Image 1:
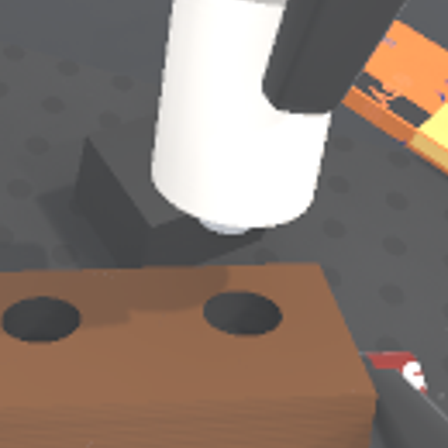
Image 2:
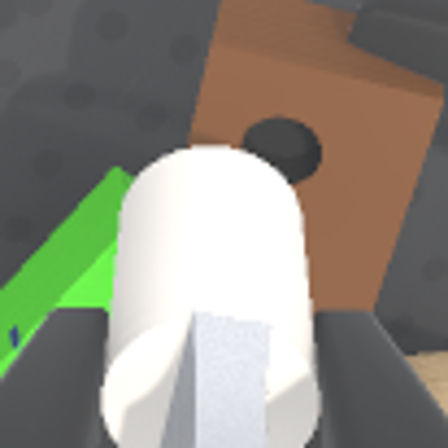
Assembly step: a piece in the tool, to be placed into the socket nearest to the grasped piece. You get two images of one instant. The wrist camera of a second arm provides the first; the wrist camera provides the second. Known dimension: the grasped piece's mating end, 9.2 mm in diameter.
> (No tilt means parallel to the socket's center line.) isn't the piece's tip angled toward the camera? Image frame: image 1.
no

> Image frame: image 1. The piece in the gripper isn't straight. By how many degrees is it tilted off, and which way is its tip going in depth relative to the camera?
5°, tip away from the camera

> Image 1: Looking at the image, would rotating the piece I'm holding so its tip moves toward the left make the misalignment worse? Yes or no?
Yes

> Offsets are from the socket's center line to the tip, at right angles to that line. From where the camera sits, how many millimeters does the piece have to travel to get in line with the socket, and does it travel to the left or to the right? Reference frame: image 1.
3 mm, to the right

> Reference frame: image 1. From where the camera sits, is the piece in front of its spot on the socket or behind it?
behind

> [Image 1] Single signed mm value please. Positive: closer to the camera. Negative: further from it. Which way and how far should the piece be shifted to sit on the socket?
7

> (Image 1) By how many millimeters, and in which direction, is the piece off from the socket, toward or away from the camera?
7 mm away from the camera
